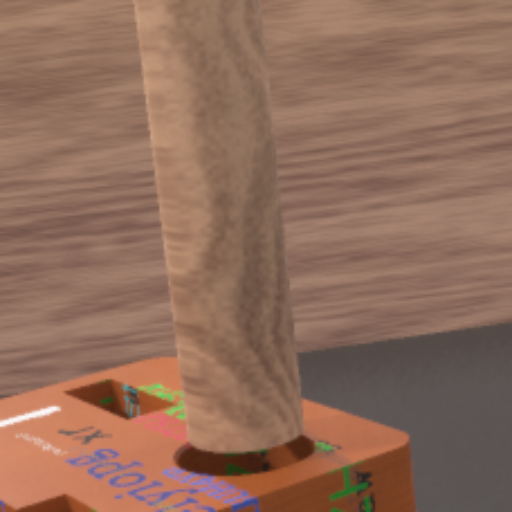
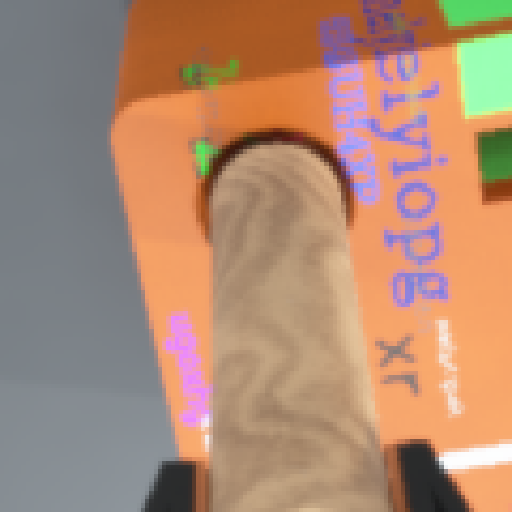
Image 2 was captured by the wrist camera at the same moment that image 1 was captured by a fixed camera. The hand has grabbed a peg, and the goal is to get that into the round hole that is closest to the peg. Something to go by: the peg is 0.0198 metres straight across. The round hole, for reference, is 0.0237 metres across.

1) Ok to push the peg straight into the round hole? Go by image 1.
Yes. It's lined up and straight, so guide it straight in.
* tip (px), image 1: (246, 432)
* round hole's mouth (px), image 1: (246, 449)
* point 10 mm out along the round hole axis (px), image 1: (239, 393)
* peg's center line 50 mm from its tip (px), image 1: (212, 138)
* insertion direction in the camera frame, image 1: [0.11, 0.97, 0.23]
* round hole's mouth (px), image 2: (275, 203)
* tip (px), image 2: (276, 205)
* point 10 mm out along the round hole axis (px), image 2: (278, 229)
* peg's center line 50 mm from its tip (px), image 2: (288, 356)
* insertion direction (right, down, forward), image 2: [0.00, -0.49, 0.87]
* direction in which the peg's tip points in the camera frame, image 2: [0.00, -0.49, 0.87]
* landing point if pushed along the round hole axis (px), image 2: (275, 197)
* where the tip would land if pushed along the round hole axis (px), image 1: (248, 451)
